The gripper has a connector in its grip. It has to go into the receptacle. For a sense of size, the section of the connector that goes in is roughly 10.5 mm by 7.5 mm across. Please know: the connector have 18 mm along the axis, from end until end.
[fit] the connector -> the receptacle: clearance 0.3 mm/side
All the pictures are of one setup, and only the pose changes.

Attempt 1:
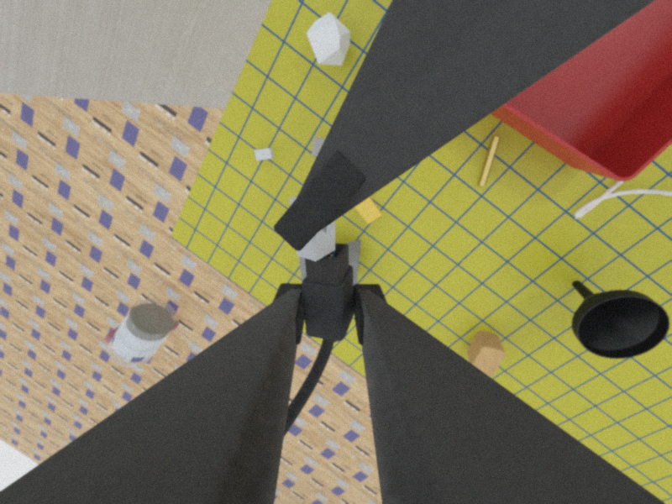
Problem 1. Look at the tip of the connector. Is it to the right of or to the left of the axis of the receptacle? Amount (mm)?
3.5 mm left

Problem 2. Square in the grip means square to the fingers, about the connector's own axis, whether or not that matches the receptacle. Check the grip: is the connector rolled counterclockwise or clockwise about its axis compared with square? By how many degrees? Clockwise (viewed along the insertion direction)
18° clockwise

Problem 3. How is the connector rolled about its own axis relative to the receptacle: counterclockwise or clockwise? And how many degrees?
18° clockwise

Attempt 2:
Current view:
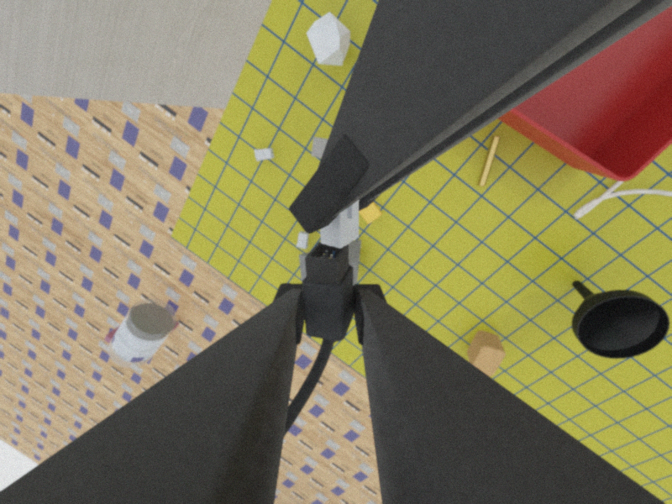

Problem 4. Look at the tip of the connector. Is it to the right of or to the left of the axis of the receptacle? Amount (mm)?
4.0 mm right

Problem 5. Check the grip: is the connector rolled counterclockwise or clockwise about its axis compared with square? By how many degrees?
0°

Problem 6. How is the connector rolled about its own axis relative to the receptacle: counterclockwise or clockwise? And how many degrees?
18° clockwise

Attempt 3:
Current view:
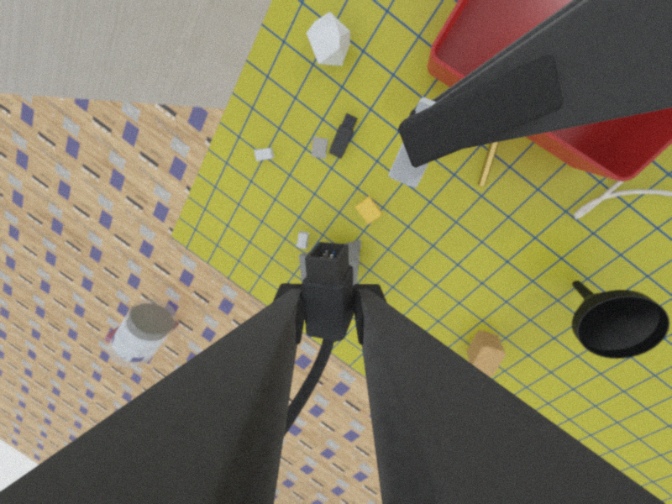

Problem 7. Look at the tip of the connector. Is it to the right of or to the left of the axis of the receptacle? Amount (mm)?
21.5 mm right

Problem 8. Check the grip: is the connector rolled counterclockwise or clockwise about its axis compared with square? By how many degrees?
0°

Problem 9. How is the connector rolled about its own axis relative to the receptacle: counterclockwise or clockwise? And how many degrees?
0°

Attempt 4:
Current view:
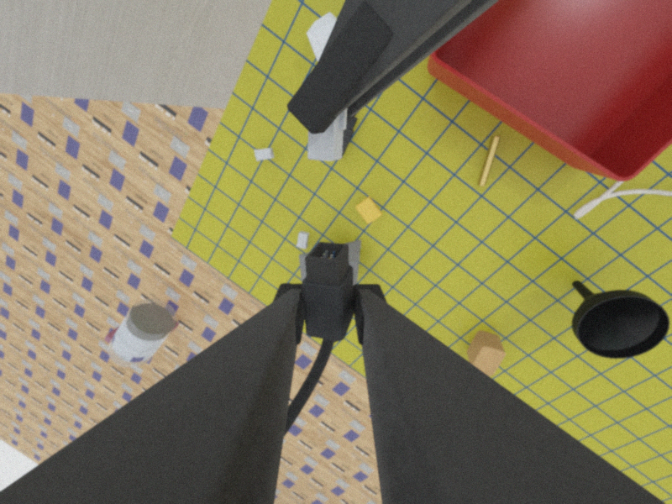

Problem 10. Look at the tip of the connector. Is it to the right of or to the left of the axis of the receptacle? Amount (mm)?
0.4 mm right

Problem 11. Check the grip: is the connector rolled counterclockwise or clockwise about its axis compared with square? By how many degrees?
0°

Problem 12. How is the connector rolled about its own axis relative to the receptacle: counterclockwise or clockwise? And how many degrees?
2° counterclockwise

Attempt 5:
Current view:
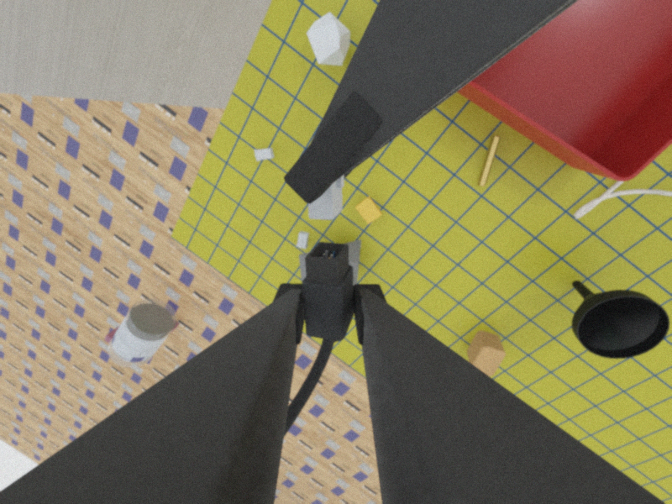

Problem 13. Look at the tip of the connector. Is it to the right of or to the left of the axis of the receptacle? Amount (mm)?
0.0 mm

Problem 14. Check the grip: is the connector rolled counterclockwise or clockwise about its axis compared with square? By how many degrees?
0°

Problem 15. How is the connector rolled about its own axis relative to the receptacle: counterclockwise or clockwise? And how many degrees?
0°

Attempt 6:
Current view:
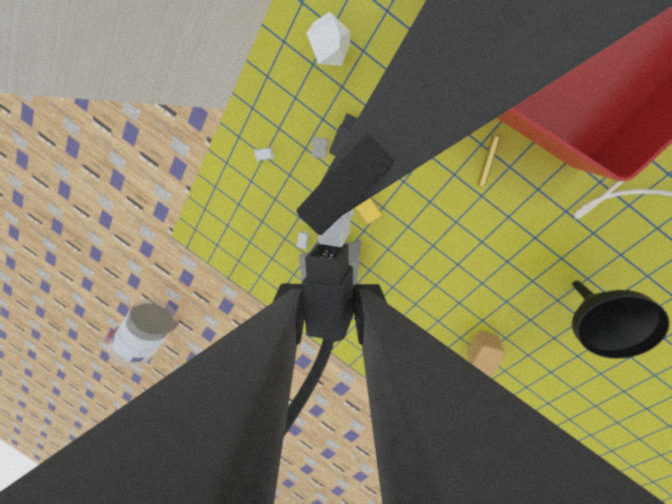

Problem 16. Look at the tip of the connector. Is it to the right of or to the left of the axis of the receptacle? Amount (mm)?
2.3 mm right

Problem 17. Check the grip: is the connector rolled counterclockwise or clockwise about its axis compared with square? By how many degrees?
0°

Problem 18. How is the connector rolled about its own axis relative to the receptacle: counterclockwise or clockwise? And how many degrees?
0°
